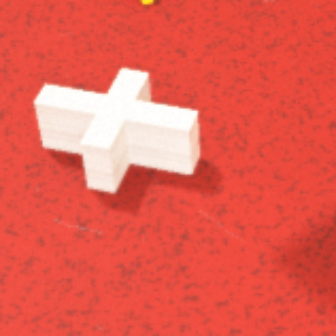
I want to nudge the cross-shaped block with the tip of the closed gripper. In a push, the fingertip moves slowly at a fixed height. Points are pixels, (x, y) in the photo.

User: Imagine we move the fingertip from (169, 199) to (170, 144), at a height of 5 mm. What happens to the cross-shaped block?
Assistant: It slides, and turns counterclockwise by about 30° (seen from above).
